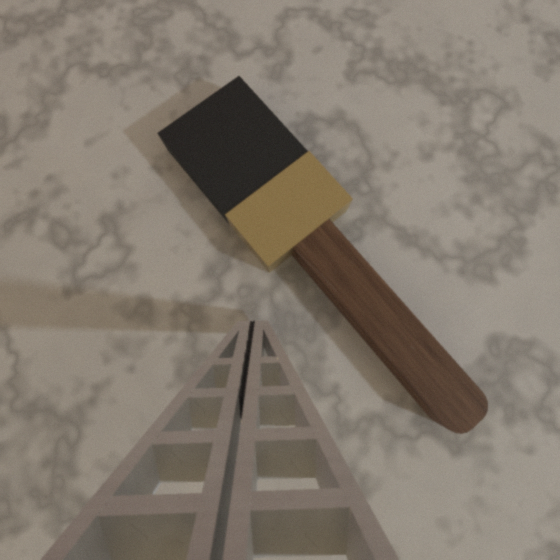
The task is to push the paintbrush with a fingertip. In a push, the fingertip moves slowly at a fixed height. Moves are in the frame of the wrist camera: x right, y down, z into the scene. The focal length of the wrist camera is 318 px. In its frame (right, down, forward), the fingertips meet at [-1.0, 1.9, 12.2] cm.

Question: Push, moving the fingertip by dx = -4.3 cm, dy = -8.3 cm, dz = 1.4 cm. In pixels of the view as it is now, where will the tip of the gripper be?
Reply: [155, 130]

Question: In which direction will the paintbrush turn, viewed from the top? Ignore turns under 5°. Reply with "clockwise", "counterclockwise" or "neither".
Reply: neither
